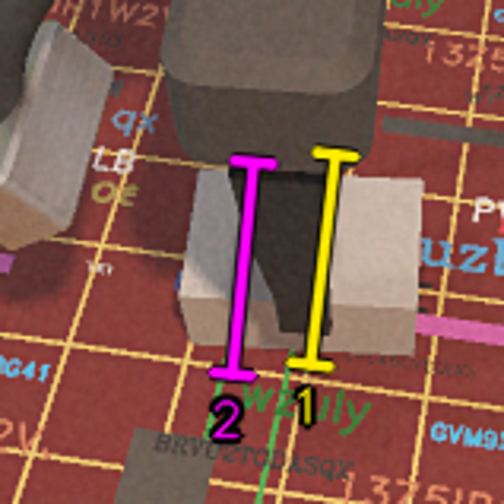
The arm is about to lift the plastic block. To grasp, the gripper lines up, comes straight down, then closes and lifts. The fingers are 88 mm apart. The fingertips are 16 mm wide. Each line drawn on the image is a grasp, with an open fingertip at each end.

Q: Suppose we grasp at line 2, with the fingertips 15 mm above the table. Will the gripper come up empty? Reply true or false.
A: false
